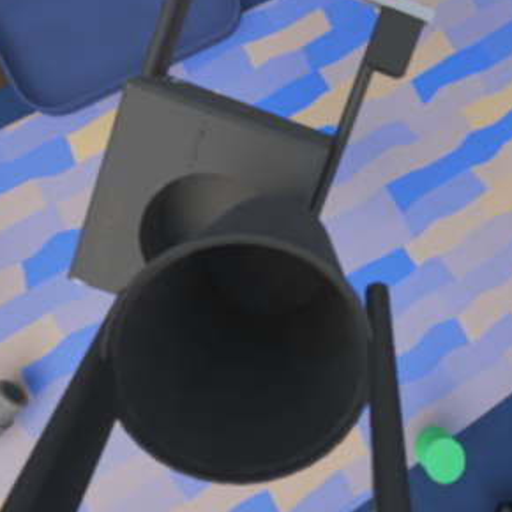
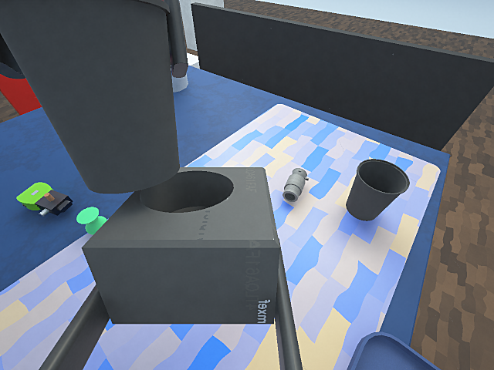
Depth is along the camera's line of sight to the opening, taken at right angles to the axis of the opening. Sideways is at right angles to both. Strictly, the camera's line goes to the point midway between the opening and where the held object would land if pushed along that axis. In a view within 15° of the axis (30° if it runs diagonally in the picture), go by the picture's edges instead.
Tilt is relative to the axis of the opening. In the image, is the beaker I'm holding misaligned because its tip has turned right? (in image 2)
Yes
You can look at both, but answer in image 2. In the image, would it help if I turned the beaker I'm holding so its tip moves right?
No
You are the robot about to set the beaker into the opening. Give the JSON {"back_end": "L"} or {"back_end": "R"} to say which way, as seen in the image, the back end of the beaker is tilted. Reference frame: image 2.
{"back_end": "L"}
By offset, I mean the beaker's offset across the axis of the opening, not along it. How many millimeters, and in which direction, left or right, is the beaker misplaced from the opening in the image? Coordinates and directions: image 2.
22 mm, left
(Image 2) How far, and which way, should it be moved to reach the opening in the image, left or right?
22 mm right
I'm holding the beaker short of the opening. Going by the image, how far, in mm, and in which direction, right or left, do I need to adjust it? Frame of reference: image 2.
22 mm, right
